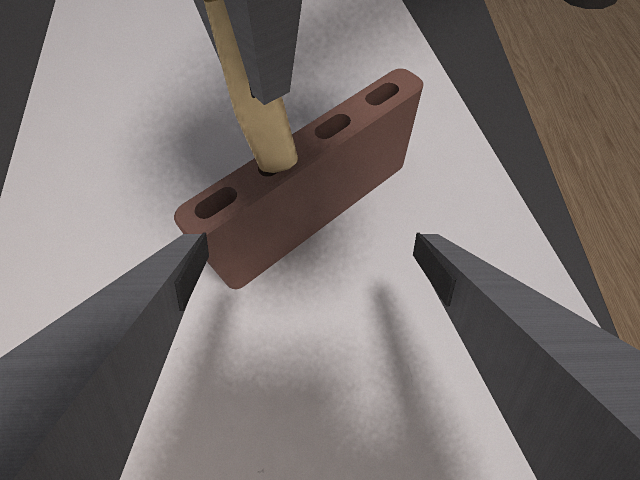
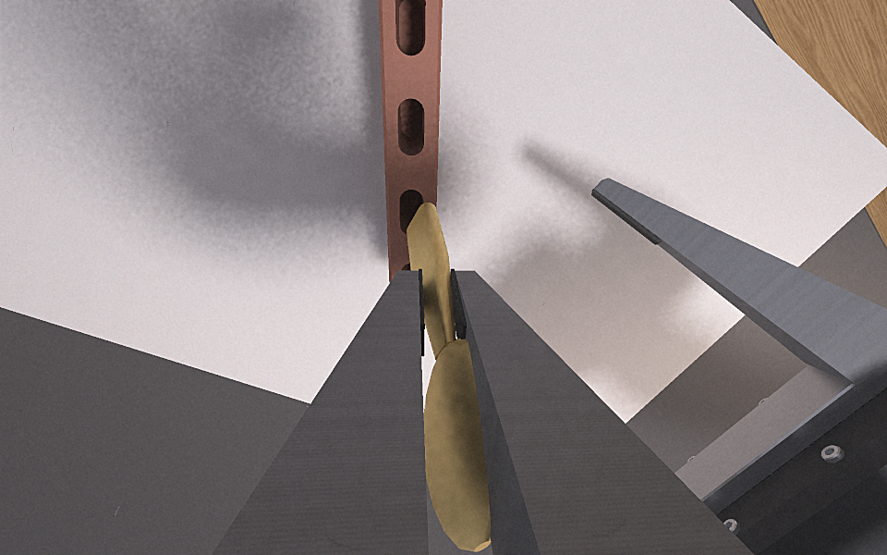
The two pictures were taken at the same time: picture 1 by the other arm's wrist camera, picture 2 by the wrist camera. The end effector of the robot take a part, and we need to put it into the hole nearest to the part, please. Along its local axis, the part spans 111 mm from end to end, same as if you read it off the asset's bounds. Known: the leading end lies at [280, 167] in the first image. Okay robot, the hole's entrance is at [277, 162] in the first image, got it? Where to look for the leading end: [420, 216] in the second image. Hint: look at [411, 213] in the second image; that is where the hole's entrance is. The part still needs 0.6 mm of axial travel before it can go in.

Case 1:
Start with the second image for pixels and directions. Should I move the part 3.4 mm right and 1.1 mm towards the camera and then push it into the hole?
No. That move goes the wrong way. Tilt the part's rear end 4° left and 6° towards the camera, pivoting on its leading end. Roll it 28° counterclockwise, as seen from its rear end. Move the part 3.4 mm left and 1.1 mm towards the camera. Then guide it straight in.
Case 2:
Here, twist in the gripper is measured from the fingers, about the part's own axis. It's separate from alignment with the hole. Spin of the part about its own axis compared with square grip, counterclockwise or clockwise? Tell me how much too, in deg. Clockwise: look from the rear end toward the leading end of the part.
clockwise, 28°
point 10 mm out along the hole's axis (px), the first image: [273, 145]
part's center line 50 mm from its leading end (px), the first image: [245, 69]
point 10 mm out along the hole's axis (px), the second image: [411, 223]
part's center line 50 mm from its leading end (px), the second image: [435, 298]
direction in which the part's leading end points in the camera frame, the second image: [-0.13, -0.59, 0.80]
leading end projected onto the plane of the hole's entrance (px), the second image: [420, 215]
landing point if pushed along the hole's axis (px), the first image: [280, 168]
